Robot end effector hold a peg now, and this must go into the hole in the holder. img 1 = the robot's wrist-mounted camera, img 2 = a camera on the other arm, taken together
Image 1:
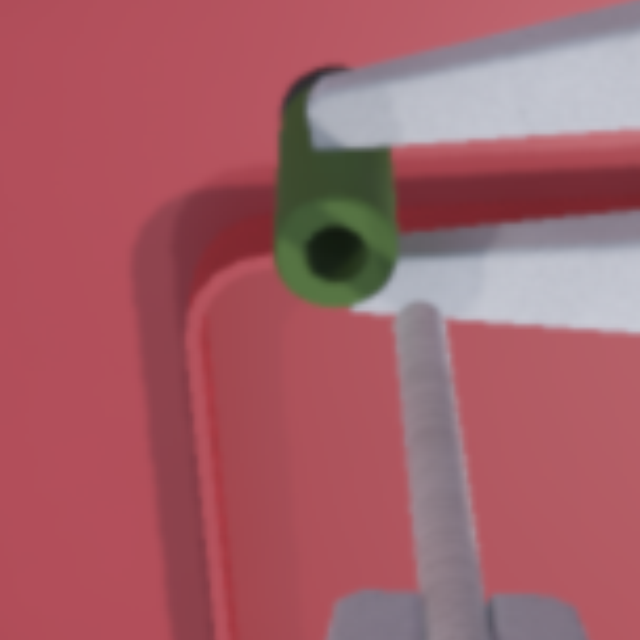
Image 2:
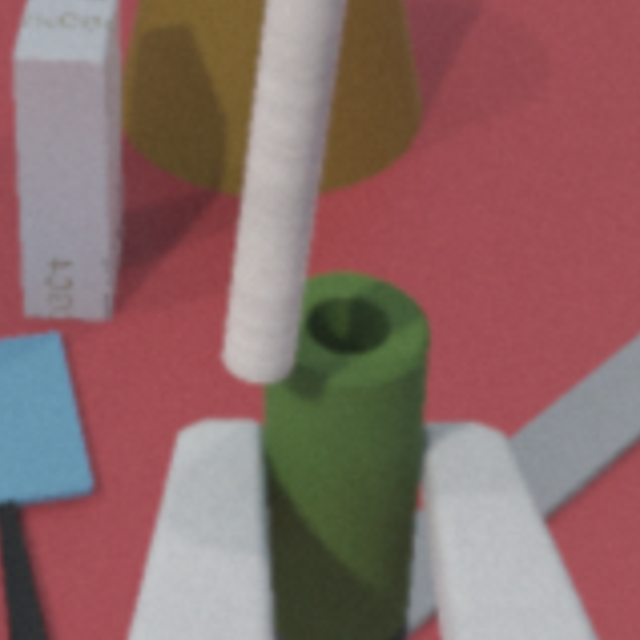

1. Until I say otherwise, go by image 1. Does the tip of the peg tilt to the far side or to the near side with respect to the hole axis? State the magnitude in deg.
5° to the far side
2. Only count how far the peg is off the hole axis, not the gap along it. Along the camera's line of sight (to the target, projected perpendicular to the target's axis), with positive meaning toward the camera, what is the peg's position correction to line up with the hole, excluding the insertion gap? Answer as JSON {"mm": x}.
{"mm": 5.7}
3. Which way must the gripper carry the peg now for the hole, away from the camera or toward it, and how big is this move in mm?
Toward the camera, 5.7 mm.
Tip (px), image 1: [419, 324]
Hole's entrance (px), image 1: [335, 254]
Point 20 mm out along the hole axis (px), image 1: [336, 370]
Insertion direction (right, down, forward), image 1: [0.00, -0.35, 0.94]
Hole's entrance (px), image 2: [348, 323]
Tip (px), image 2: [258, 357]
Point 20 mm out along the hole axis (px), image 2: [360, 82]
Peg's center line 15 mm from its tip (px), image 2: [282, 176]
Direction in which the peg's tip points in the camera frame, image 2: [-0.08, 0.87, 0.48]
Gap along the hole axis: 3.0 mm
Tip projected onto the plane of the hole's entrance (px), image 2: [257, 392]
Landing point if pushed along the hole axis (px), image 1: [418, 308]
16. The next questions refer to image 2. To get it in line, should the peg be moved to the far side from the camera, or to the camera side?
To the far side from the camera, 7.0 mm.
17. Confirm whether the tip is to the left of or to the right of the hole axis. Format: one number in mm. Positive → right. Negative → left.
-5.8
